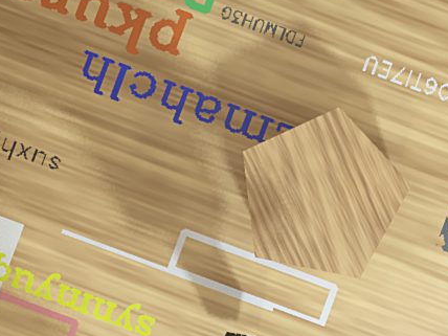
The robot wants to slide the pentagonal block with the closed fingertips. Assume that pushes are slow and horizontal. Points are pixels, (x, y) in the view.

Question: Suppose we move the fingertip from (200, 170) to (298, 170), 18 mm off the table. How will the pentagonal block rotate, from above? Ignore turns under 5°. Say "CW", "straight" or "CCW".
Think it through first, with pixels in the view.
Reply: In the view, it goes mostly right.
The center of mass is at (320, 193).
The push's line passes above the center of mass.
Pushing right, above the center of mass, turns it clockwise.
Answer: CW
